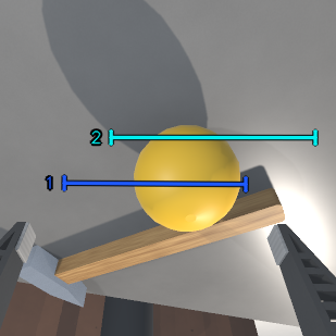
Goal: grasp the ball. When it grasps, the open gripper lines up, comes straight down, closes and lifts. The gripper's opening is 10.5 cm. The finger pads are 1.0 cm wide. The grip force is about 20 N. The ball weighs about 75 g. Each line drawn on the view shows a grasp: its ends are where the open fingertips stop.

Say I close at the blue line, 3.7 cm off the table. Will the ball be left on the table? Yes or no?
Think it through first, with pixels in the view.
Open fingertips: [64, 183] and [245, 184]
Way in: clear.
The fingers overlap it by 2.5 cm from their tips.
Width at the pads: 5.9 cm
Once gripped, the pads press on it about 10° from head-on.
Weight: about 75 g
Center of mass: [185, 179], 0.2 cm horizontally from the middle of where it's gripped
The pads can hold that.
Answer: No
